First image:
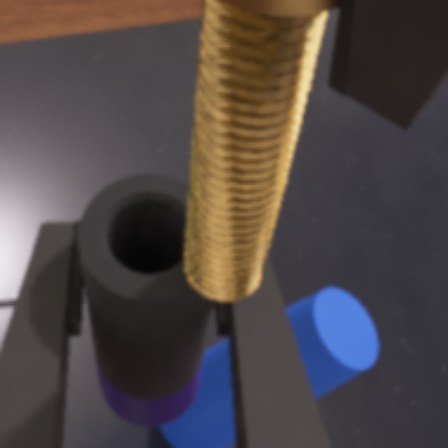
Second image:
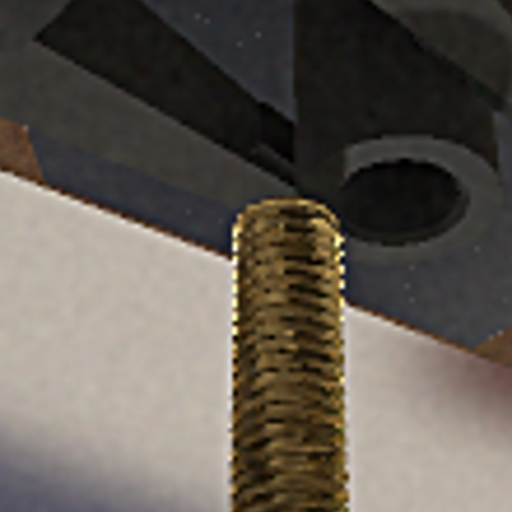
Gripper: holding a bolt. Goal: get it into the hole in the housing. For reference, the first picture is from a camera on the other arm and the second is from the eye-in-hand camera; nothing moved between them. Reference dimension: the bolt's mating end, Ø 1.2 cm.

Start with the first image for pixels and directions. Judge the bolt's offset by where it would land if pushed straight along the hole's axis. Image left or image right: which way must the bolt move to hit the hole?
Image left
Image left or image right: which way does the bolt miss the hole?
Image right
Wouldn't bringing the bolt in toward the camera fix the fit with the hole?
No
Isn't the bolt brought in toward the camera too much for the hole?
Yes
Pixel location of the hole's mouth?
[149, 232]
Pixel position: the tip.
[222, 266]
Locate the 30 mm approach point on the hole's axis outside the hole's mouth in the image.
[148, 105]
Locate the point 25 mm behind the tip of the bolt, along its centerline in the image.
[238, 167]
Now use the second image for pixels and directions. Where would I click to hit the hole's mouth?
[398, 204]
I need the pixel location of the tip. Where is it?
[287, 226]
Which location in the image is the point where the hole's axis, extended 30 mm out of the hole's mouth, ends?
[414, 451]
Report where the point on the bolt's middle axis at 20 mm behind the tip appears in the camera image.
[288, 381]
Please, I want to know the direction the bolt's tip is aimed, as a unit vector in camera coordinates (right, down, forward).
[0.00, -0.84, 0.54]
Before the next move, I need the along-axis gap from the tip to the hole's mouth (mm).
0.2
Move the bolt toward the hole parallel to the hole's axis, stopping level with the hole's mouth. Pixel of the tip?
[287, 225]
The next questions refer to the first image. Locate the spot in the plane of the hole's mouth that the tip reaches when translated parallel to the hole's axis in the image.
[222, 267]
